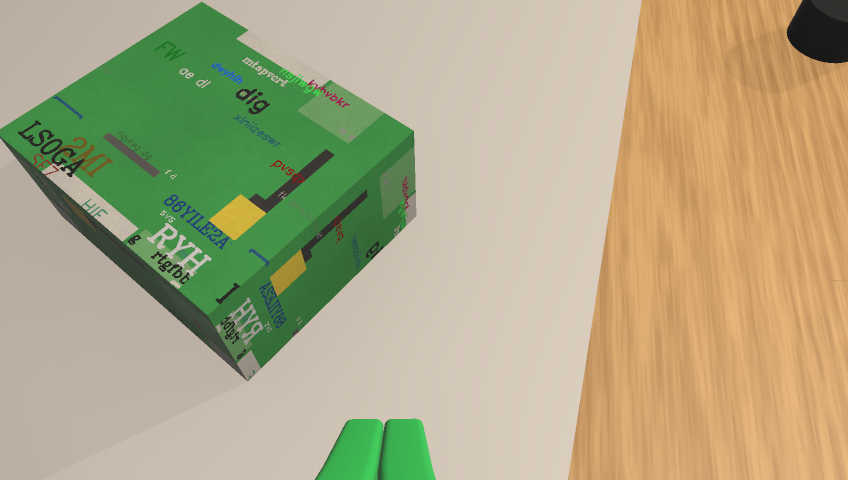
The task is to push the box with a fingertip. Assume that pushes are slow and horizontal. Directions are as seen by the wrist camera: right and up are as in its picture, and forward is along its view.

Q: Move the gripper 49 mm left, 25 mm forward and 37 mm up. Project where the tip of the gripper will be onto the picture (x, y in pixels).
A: [207, 294]

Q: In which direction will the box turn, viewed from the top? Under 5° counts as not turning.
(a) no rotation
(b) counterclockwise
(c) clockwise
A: c

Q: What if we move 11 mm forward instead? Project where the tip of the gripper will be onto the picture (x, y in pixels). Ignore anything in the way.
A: [387, 448]

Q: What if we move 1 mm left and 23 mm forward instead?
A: [384, 434]

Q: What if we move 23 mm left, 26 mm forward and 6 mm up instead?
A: [306, 410]

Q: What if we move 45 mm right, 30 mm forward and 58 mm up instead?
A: [553, 217]

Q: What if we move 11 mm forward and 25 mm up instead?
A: [387, 348]
